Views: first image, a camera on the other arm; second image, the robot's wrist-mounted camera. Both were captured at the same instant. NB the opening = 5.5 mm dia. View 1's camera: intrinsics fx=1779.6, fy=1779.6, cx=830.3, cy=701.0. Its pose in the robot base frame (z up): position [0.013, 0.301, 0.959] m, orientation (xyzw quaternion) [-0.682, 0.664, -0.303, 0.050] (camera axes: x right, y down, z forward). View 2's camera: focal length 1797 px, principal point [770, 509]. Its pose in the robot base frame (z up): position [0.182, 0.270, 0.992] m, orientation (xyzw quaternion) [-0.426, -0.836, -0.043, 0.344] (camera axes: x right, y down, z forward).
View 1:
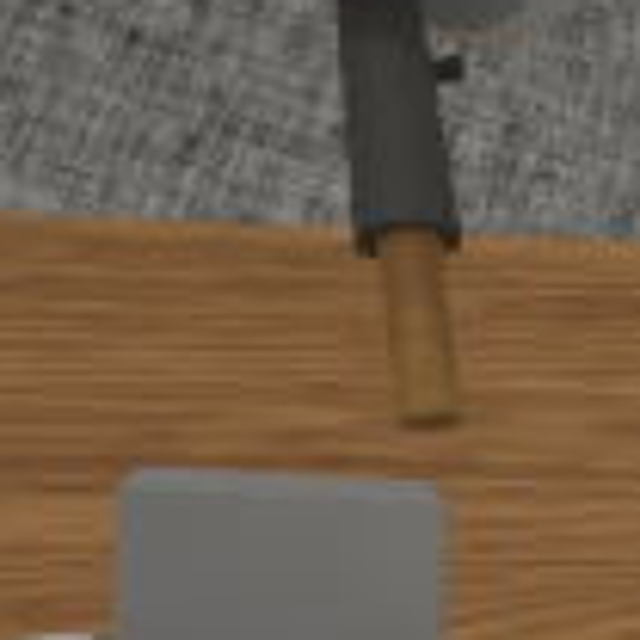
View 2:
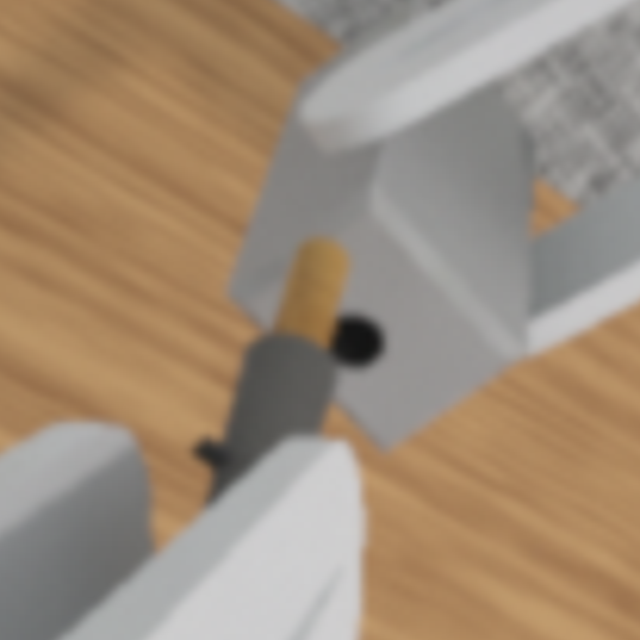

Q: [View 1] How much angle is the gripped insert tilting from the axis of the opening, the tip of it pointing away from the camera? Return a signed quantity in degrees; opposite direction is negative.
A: -16
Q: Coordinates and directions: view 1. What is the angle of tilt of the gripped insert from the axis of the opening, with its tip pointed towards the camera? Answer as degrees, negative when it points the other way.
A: 16
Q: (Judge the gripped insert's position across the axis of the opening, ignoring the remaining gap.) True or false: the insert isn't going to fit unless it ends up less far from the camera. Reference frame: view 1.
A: False
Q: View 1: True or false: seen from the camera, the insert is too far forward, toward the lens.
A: True
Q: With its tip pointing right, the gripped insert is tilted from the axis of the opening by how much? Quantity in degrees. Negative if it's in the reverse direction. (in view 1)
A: 8
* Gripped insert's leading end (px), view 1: [431, 422]
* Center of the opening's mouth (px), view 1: [307, 475]
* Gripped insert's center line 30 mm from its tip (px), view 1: [383, 40]
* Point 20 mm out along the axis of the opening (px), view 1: [312, 206]
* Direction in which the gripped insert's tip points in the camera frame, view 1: [0.15, 0.98, -0.11]
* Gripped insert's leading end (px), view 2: [324, 257]
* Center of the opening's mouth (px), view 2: [353, 341]
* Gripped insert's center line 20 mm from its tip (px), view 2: [276, 418]
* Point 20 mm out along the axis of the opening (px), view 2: [331, 450]
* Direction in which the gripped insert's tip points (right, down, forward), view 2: [0.03, -0.75, 0.66]
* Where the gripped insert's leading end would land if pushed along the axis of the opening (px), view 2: [329, 236]
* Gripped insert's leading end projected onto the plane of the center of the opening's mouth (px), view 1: [429, 481]
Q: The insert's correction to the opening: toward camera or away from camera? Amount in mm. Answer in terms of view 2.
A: Away from camera, 9.9 mm.
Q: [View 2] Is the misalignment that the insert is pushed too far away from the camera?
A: No
